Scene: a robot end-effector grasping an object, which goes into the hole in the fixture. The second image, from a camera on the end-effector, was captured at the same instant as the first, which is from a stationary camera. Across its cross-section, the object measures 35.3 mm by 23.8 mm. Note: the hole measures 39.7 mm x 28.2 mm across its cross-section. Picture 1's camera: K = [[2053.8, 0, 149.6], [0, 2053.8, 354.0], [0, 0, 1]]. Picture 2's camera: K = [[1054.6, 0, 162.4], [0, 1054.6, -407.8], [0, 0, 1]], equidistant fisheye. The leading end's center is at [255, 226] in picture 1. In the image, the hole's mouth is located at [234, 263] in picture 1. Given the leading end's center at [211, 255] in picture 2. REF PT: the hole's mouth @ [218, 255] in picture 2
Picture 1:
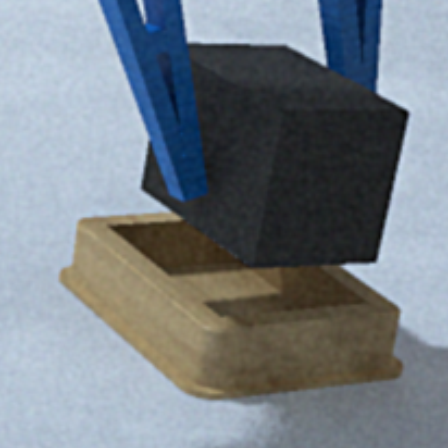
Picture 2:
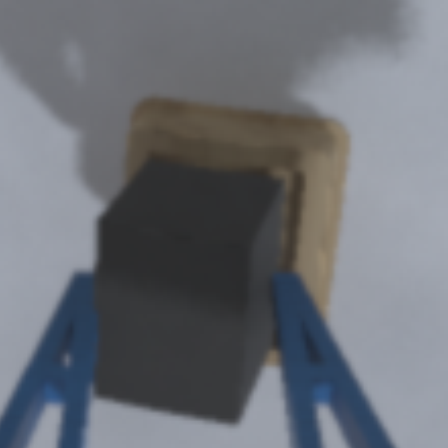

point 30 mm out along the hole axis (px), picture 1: [260, 90]
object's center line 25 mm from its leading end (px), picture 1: [284, 78]
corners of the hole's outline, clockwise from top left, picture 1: [106, 225], [247, 215], [370, 303], [220, 317]
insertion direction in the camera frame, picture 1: [-0.12, 0.91, 0.40]
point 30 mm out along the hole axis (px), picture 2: [178, 341]
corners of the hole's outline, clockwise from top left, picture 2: [149, 150], [306, 172], [284, 351], [137, 326]
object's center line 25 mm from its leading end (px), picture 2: [168, 328]
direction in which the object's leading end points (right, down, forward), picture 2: [0.30, 0.11, 0.95]
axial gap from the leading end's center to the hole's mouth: 8 mm
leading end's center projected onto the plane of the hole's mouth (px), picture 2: [221, 233]
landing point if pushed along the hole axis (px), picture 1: [248, 274]
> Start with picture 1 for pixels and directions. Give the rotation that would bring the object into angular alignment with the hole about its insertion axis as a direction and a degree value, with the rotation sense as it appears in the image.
clockwise 2 deg
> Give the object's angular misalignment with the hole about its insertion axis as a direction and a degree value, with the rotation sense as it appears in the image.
anticlockwise 2 deg
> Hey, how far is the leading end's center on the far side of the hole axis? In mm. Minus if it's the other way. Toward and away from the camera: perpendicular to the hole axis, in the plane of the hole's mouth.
-4
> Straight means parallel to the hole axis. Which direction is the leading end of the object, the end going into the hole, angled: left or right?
left
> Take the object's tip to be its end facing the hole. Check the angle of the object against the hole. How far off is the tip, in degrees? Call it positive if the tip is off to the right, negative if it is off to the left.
-2°
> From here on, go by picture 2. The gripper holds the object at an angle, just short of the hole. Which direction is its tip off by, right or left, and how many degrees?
Right, 3 degrees
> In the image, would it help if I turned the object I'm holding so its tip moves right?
No
